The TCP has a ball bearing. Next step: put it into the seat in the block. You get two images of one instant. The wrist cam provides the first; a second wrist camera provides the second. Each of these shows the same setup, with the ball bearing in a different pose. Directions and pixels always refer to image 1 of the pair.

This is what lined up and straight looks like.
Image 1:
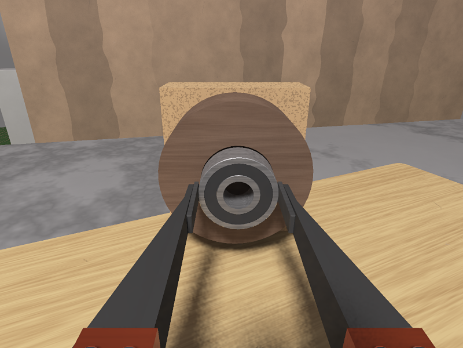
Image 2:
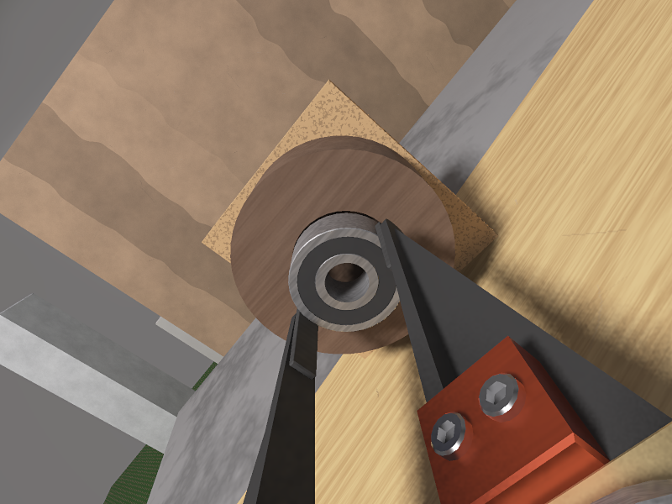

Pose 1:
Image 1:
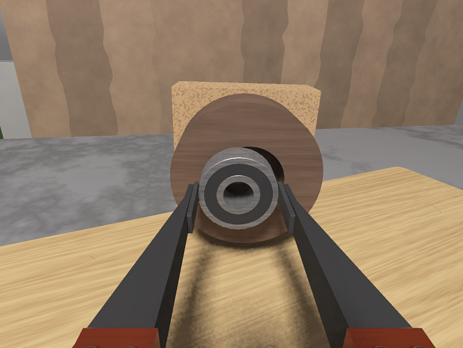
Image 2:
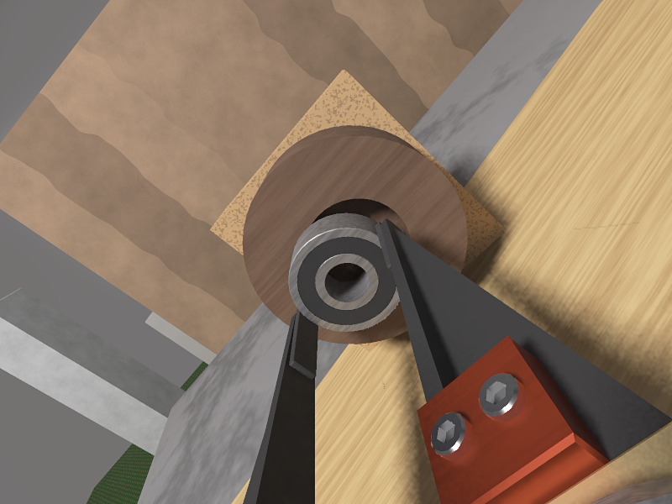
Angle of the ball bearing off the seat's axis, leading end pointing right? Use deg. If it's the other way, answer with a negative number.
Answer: 1
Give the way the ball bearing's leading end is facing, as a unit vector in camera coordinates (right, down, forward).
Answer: [0.00, -0.39, 0.92]
